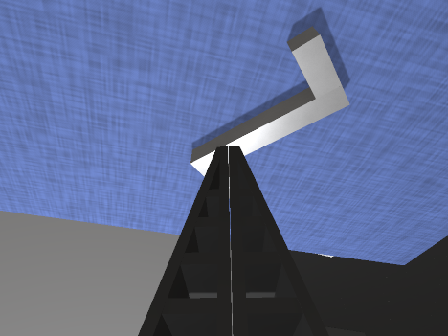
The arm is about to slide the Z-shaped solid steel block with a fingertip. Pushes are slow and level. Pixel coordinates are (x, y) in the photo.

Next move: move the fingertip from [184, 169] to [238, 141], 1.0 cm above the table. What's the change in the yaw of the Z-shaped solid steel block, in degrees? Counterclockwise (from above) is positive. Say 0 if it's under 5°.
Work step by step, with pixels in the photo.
In the photo, it goes mostly right.
The center of mass is at [261, 130].
The push's line passes through the center of mass.
Pushing right, through the center of mass, slides it with almost no turn.
Answer: 0
